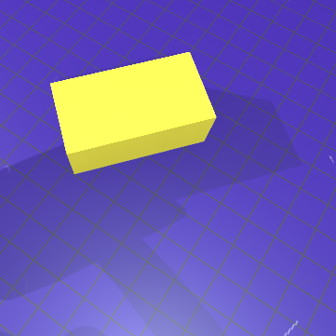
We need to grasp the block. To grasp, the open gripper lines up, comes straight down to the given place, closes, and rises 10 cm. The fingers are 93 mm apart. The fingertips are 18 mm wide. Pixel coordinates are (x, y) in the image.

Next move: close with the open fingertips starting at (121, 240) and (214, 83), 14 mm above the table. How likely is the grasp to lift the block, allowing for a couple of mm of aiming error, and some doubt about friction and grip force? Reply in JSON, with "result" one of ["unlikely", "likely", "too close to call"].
{"result": "unlikely"}
